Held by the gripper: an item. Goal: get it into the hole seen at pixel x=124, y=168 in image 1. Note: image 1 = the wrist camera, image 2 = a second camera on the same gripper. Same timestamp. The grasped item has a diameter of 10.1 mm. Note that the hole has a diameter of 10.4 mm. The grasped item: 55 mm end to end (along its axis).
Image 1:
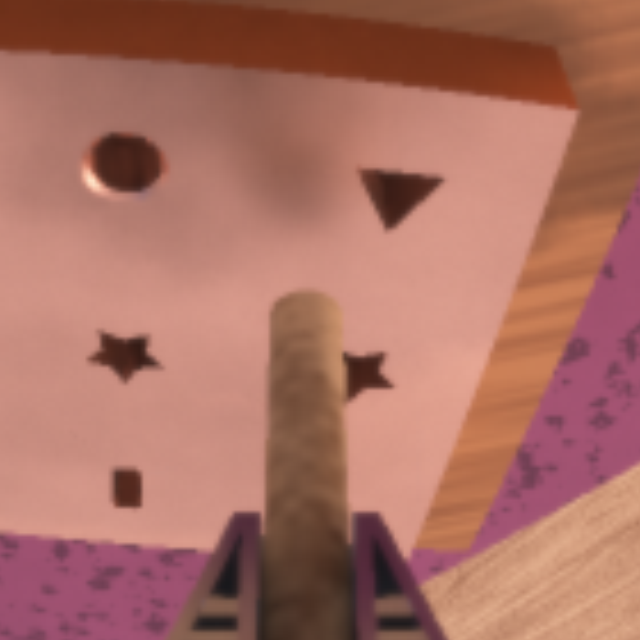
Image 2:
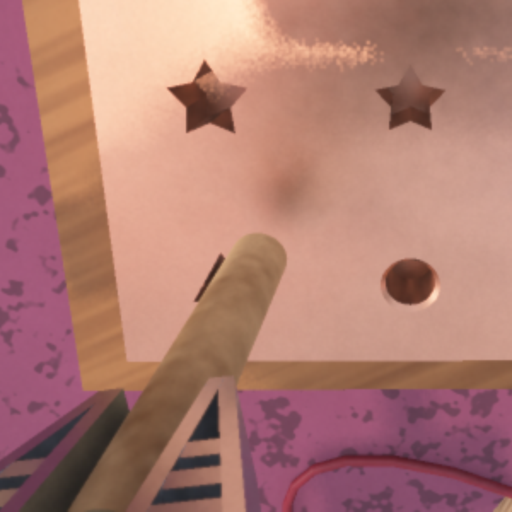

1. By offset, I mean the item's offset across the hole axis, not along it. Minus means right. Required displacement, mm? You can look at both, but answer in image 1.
27.3 mm
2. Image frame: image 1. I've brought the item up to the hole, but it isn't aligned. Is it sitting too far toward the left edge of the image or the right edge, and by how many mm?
The right edge, 27.3 mm
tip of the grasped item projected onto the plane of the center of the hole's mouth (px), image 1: [305, 254]
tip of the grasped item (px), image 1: [306, 315]
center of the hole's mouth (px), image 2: [410, 285]
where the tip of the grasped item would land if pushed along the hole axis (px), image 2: [275, 227]
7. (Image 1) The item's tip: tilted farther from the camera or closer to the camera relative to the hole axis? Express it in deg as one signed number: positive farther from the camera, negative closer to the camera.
0
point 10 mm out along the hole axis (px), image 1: [114, 214]
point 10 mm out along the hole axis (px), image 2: [409, 313]
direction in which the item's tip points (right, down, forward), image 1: [0.00, -0.75, 0.66]
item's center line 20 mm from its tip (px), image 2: [224, 325]
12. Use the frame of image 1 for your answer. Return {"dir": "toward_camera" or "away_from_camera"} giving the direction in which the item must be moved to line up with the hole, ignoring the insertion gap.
{"dir": "toward_camera"}
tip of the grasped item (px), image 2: [259, 258]
